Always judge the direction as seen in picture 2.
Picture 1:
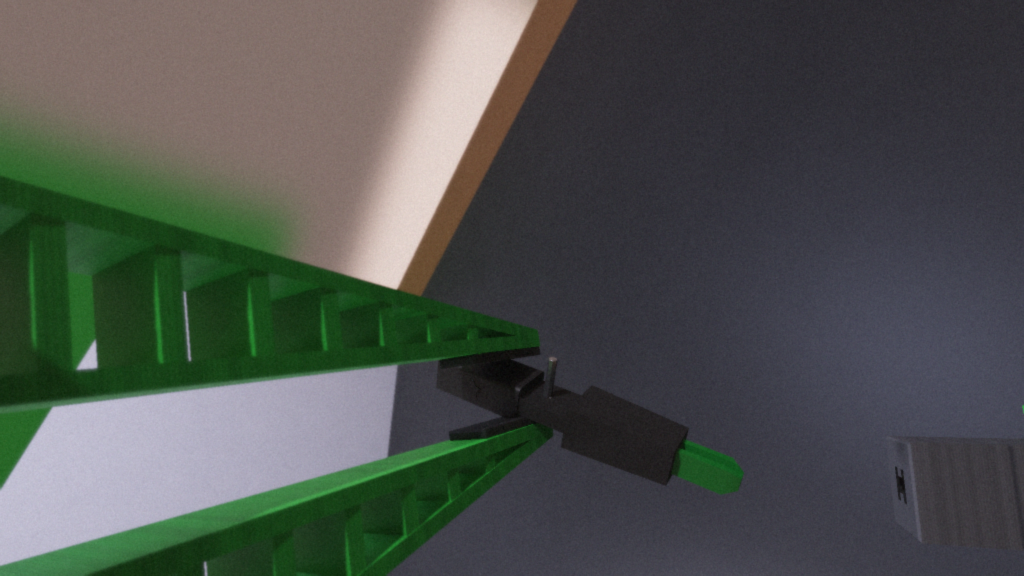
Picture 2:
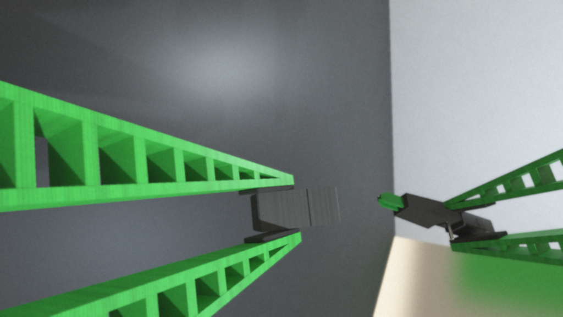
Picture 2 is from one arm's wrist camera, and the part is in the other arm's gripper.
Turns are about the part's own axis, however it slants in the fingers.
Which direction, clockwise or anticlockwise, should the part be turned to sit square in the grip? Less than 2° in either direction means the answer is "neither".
clockwise

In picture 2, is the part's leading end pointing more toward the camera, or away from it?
toward

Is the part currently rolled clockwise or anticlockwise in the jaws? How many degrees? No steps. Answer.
anticlockwise, 17°
